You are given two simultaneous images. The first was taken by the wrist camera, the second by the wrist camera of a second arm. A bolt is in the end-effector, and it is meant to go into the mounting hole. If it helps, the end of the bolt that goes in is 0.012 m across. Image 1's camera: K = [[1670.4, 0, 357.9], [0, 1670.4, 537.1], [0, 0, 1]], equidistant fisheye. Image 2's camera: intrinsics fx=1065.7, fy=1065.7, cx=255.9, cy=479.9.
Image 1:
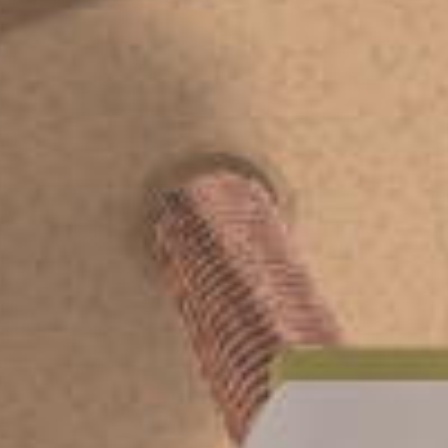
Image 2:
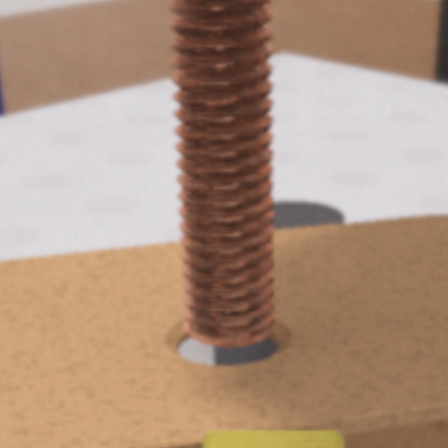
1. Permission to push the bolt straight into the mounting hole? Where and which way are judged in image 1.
Yes. It's lined up and straight, so slide it straight in.
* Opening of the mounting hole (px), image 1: x=211, y=222
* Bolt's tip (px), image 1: x=213, y=226
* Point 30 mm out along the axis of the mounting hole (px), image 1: x=291, y=389
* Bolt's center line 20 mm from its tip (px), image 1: x=263, y=333
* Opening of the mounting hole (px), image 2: x=228, y=336
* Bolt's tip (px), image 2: x=229, y=328
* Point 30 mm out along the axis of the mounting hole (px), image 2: x=221, y=99
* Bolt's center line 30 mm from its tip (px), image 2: x=222, y=88
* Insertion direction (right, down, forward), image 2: [0.01, 0.84, 0.55]
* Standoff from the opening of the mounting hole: 1.3 mm
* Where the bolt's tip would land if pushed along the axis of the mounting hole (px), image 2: x=229, y=337
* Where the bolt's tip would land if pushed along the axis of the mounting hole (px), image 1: x=210, y=220
